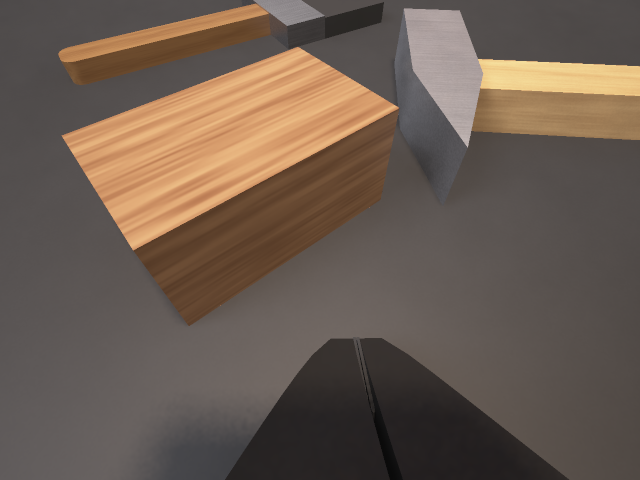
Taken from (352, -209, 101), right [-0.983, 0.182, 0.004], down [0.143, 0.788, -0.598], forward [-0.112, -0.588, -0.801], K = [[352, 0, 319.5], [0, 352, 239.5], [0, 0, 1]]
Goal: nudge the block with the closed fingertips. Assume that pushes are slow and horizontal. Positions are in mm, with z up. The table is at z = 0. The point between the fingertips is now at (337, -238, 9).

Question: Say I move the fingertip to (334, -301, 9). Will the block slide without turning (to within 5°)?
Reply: No

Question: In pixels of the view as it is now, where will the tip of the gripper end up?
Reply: (322, 184)
